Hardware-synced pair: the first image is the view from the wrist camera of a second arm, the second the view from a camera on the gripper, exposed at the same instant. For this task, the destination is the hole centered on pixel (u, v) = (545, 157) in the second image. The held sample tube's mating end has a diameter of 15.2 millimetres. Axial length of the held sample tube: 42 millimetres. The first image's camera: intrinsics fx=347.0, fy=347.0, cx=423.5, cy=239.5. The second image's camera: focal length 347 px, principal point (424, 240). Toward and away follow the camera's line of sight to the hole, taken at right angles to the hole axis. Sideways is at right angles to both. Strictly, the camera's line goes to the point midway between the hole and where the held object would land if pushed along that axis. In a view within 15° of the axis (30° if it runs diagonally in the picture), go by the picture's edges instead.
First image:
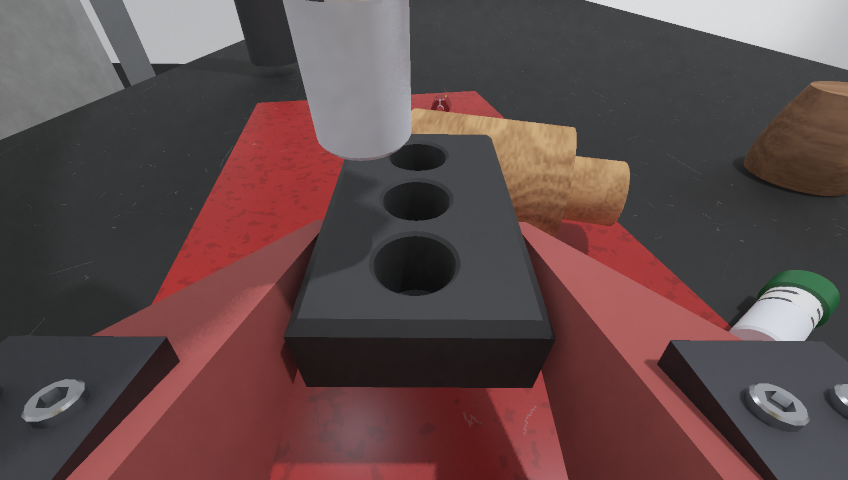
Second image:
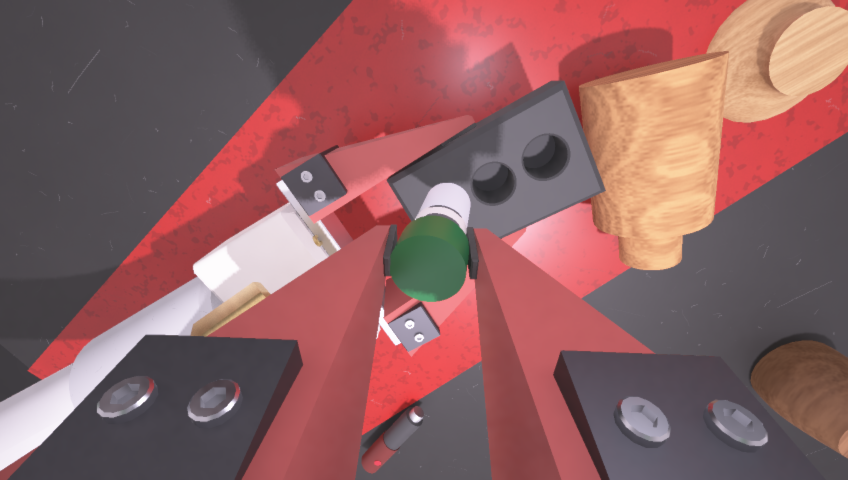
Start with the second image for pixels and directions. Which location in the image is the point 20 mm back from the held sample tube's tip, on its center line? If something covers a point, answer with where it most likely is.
(439, 229)

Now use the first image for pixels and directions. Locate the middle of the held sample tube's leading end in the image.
(365, 136)

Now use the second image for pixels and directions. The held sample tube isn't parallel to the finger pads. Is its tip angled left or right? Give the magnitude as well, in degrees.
8° right

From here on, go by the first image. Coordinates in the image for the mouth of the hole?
(417, 154)

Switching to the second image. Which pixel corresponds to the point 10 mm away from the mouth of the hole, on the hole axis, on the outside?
(552, 163)

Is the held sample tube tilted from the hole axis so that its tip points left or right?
right

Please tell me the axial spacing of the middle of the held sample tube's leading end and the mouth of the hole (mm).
23.0

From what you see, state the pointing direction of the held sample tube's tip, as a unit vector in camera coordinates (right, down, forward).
[0.18, -0.46, 0.87]

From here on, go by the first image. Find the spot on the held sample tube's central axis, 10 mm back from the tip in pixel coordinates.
(357, 74)

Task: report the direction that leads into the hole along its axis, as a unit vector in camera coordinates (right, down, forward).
[-0.01, 0.74, 0.67]

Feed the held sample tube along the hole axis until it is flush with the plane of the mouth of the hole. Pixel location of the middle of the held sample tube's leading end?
(376, 240)

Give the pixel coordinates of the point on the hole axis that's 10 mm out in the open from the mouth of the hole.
(417, 120)

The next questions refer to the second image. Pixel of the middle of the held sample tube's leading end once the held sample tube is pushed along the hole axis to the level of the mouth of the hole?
(448, 184)

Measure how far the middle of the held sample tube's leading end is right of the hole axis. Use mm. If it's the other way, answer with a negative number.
-37.1

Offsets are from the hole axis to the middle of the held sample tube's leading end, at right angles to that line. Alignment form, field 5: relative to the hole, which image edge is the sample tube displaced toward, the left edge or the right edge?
Left edge

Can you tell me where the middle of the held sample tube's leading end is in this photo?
(448, 203)

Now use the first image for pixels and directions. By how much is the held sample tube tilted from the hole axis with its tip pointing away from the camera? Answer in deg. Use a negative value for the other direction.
6

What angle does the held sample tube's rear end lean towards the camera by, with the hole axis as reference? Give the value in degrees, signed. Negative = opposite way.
6

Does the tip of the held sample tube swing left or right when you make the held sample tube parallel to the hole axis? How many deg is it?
1° left

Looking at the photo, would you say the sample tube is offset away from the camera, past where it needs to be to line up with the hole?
No

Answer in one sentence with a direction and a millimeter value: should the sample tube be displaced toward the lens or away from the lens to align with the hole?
It should be displaced 36.3 mm away from the lens.
